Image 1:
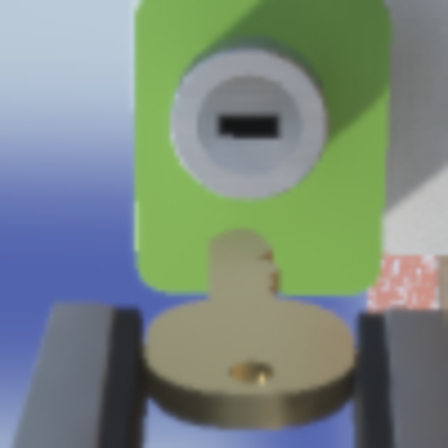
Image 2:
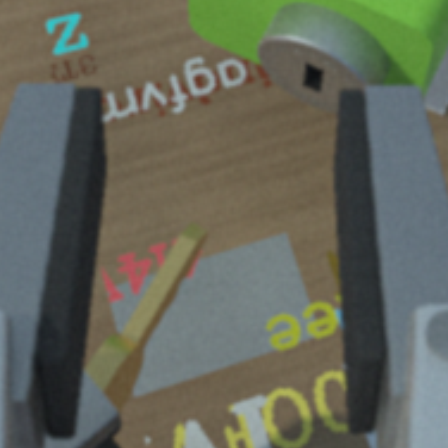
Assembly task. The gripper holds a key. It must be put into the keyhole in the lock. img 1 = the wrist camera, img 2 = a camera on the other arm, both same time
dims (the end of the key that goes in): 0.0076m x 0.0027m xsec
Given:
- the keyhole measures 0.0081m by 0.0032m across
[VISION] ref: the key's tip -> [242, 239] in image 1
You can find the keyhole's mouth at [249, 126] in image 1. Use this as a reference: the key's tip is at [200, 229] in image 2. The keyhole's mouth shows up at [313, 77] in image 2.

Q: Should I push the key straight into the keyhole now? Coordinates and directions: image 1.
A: Not yet. Swing the key's tail end 3 degrees to the left, pivoting on its tip. Move the key 4 mm nearer to the camera. Then slide it straight in.
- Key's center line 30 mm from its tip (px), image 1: [250, 369]
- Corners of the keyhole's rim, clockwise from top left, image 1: [217, 113], [281, 114], [280, 138], [217, 137]
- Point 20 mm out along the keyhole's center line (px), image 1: [245, 175]
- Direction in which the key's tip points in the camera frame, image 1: [-0.13, -0.33, 0.94]
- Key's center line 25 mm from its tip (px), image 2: [107, 384]
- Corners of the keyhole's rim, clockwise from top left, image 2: [305, 61], [324, 70], [320, 93], [302, 85]
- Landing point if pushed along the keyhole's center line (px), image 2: [290, 67]
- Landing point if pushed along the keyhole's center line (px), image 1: [247, 155]
